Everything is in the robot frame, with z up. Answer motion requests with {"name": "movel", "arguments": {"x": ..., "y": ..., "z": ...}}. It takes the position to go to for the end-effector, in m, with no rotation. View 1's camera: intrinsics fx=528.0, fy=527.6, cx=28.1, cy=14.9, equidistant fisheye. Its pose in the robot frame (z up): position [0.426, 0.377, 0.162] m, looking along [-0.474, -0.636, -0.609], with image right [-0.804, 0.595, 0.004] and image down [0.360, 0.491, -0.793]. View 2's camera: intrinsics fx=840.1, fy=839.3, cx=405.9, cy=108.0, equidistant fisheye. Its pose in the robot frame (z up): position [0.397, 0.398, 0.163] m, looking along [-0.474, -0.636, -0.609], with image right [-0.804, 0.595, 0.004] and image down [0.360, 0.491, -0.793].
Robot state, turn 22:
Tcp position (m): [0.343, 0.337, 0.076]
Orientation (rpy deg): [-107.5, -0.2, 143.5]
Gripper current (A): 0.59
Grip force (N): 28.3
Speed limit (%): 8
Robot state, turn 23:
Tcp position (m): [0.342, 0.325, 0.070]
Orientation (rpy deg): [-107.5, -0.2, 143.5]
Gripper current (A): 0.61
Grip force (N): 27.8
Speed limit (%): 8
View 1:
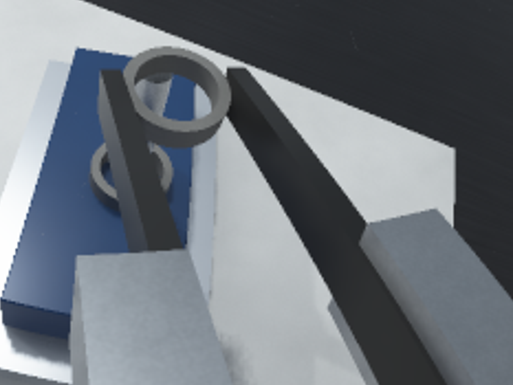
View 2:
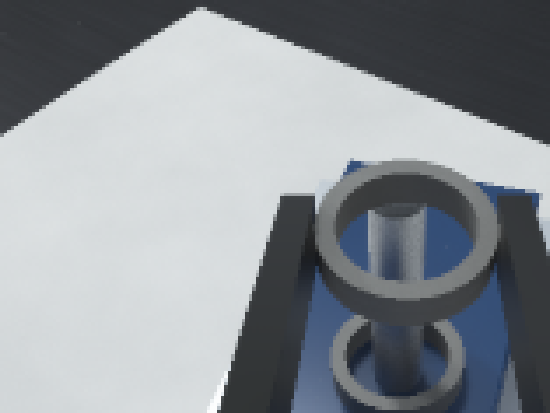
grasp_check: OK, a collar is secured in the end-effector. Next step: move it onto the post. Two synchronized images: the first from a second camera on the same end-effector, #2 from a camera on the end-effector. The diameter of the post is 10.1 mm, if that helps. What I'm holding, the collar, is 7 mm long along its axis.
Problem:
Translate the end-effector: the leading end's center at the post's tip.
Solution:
{"name": "movel", "arguments": {"x": 0.335, "y": 0.313, "z": 0.069}}
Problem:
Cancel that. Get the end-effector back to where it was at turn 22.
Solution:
{"name": "movel", "arguments": {"x": 0.343, "y": 0.337, "z": 0.076}}
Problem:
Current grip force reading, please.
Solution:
27.8 N
